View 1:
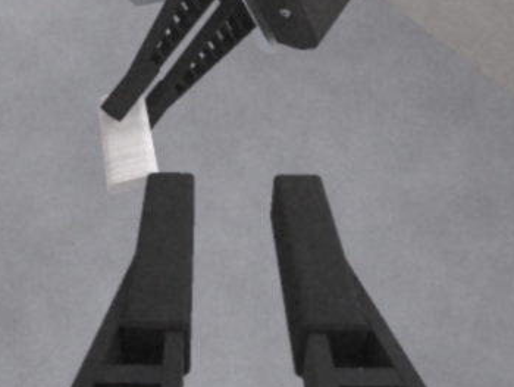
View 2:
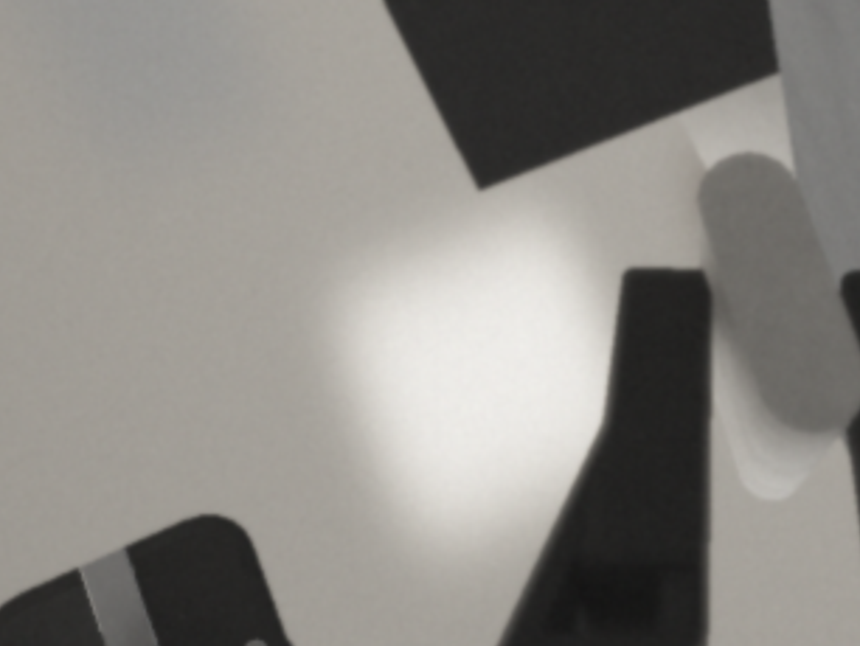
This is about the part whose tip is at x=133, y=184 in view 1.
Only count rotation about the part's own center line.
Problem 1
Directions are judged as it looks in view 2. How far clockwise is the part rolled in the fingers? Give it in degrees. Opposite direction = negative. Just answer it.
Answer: -18

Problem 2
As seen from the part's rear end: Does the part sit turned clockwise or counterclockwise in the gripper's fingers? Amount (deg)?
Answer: 18 degrees counterclockwise

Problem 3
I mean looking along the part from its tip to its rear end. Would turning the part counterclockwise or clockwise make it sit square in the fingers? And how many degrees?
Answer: 18 degrees counterclockwise
